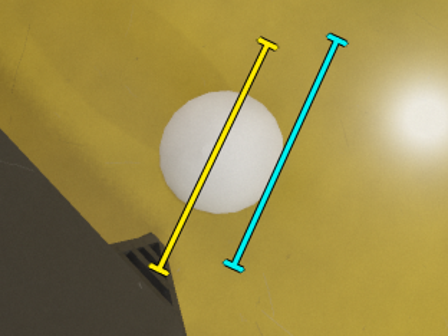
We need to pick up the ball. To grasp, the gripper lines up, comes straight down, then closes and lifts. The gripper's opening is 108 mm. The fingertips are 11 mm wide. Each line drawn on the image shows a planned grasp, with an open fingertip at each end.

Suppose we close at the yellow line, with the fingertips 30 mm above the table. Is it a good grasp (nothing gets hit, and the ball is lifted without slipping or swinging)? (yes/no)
yes
